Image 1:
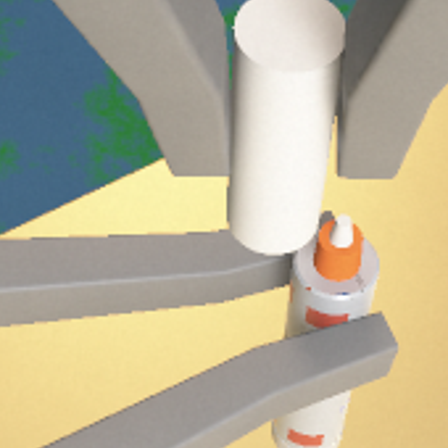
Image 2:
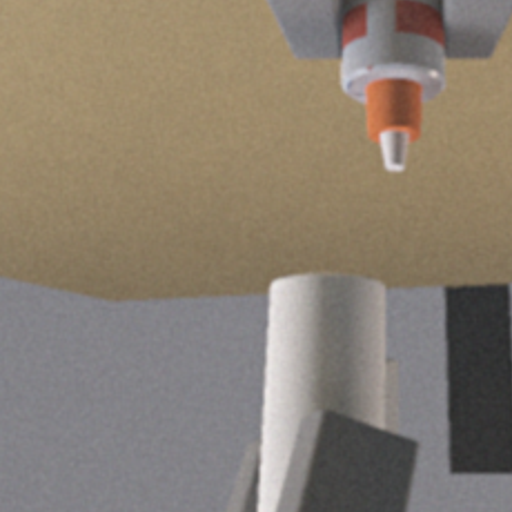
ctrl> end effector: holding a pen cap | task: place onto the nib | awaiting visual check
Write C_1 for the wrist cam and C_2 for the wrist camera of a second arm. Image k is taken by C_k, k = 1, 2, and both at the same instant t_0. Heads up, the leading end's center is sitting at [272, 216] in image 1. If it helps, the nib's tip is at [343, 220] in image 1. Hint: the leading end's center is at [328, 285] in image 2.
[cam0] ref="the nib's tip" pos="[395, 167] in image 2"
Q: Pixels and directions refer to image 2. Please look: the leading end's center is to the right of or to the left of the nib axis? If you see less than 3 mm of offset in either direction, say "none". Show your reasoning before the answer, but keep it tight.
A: Leading end at [328, 285], nib at [395, 167]
Gap along the axis ≈ 20.9 mm
Pushed straight on, it lands at [330, 125]
Its miss has a component of 64.3 px left
Scale that way ≈ 7.19 px/mm
Offset = 64.3 / 7.19 = 8.9 mm
=> Left

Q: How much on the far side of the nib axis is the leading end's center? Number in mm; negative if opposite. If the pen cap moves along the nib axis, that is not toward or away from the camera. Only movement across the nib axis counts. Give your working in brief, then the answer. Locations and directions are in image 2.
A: Image 2: leading end at [328, 285], nib at [395, 167]
Image 1: leading end at [272, 216], nib at [343, 220]
Let g be the gap along the axis, d the offset away from image 2's camera, and s the offset to the right in image 2
s ≈ -8.9 mm
In image 2 it looks 14.2 mm out along the axis: 0.95 g + 0.31 d + 0.01 s = 14.2
In image 1 it looks -10.7 mm across the axis (right is positive): 0.87 d - 0.5 s = -10.7
Solving: g = 20.7 mm, d = -17.4 mm
=> -17.4
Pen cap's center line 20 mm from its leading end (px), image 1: [280, 134]
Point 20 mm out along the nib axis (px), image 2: [397, 304]
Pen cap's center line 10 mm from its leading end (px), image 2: [325, 369]
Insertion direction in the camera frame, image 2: [-0.01, -0.92, 0.40]
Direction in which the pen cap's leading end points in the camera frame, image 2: [0.01, -0.92, 0.40]
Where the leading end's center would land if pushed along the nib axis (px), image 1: [265, 289]
